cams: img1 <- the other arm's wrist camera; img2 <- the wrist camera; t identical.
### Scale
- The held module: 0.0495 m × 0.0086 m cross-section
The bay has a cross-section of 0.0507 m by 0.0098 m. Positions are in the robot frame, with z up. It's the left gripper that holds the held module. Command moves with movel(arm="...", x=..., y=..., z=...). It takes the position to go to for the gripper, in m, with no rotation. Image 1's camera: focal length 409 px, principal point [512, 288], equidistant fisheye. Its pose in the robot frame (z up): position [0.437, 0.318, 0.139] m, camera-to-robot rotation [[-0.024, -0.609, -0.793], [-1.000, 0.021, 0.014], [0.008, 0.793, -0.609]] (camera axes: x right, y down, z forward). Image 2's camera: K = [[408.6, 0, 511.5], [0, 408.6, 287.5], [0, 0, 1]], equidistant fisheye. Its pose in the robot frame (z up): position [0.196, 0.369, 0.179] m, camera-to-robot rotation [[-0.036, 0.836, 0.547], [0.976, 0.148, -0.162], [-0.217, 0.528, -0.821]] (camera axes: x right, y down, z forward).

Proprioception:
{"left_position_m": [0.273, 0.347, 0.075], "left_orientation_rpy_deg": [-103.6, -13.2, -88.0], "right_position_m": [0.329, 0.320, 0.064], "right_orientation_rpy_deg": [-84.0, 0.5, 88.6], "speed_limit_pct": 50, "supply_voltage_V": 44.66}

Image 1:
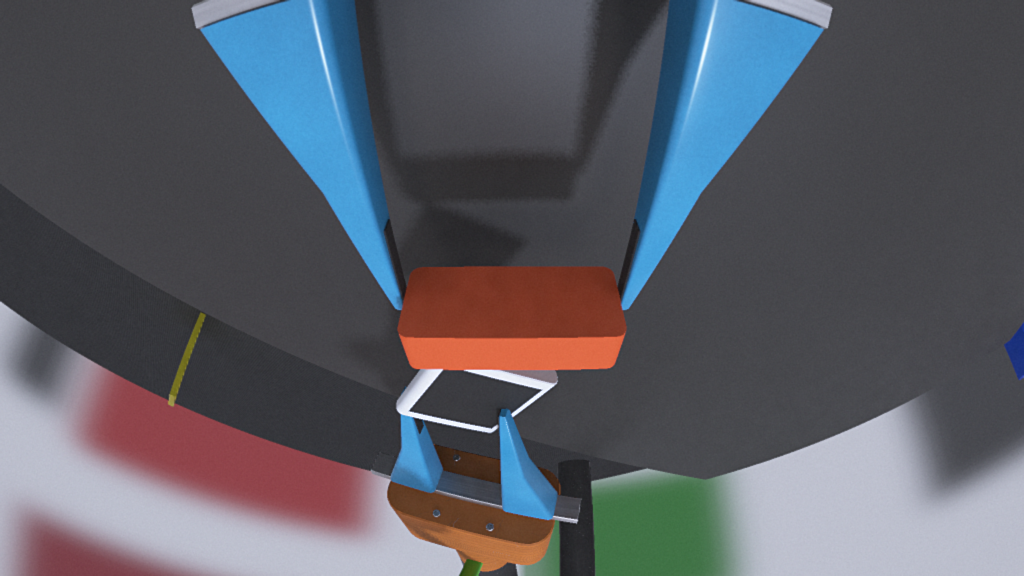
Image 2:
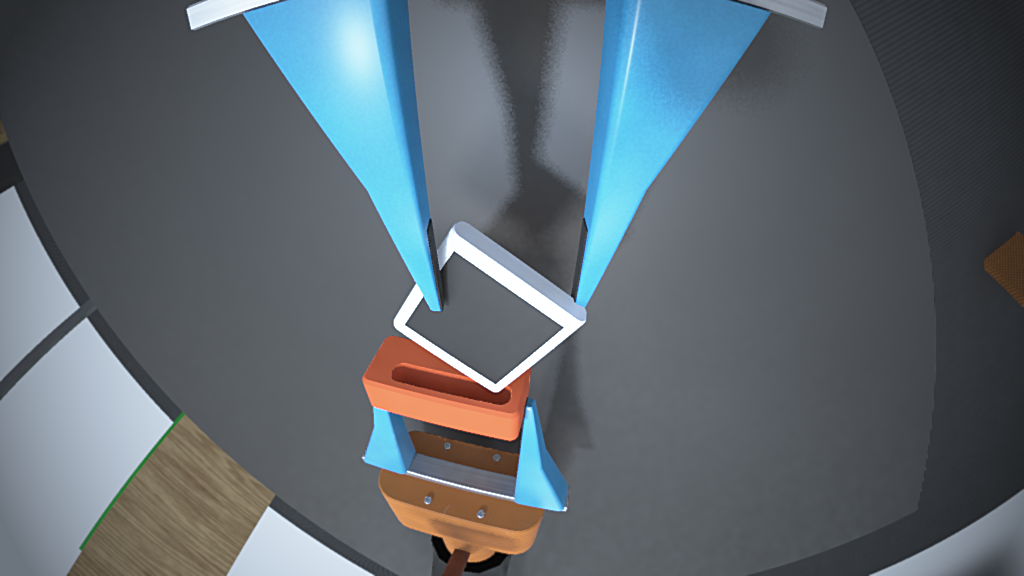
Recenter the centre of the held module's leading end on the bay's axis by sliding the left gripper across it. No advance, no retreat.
movel(arm="left", x=0.273, y=0.347, z=0.079)
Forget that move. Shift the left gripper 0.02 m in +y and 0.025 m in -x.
movel(arm="left", x=0.248, y=0.367, z=0.075)
